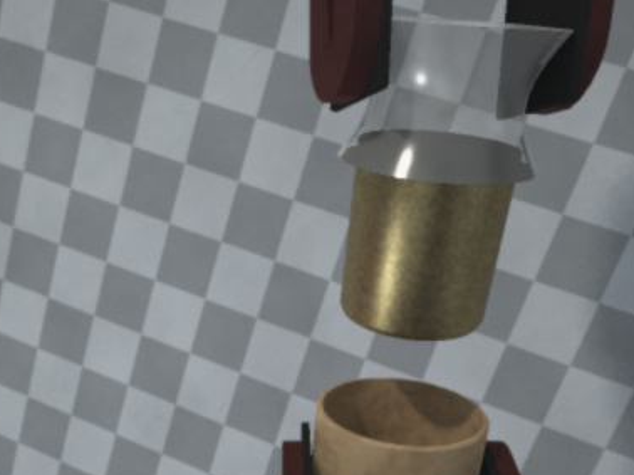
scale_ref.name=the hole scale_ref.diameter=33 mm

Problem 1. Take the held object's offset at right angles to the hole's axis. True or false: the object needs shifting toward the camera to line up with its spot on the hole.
True
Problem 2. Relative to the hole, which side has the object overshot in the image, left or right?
Left
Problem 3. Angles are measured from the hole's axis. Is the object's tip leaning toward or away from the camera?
It's leaning away from the camera.
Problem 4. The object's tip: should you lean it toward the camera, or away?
toward
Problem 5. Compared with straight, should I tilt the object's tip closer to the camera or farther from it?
Closer to the camera.
